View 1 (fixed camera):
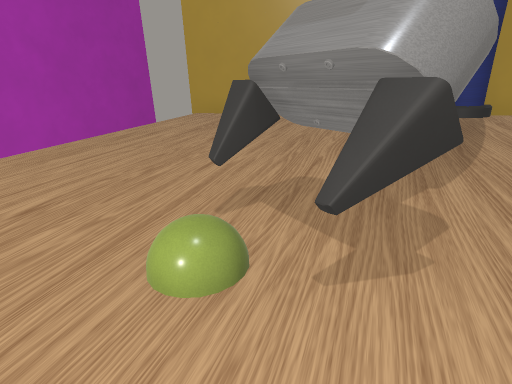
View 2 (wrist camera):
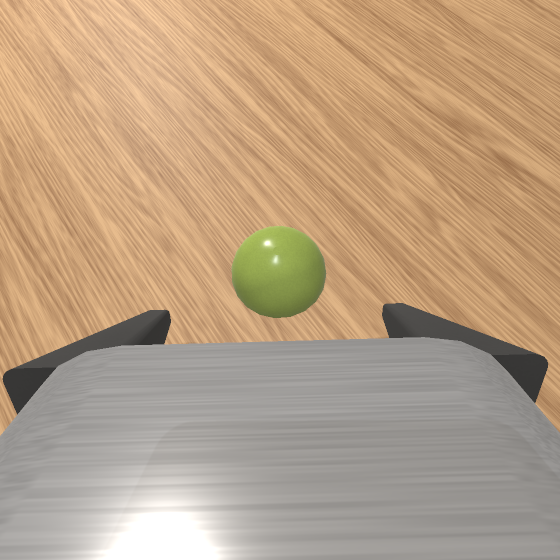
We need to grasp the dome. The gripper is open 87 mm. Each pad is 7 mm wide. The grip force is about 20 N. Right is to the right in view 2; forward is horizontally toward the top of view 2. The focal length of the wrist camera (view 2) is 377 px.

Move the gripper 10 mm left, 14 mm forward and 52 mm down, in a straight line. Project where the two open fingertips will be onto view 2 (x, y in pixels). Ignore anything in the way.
(182, 322) and (340, 318)

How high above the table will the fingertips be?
-14 mm

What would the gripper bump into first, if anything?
The table
